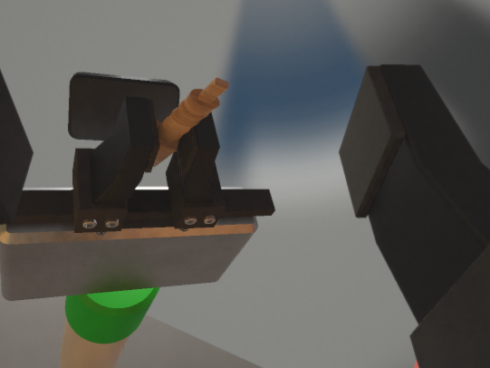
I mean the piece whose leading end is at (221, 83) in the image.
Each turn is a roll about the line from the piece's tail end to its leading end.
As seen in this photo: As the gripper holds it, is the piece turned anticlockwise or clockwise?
clockwise
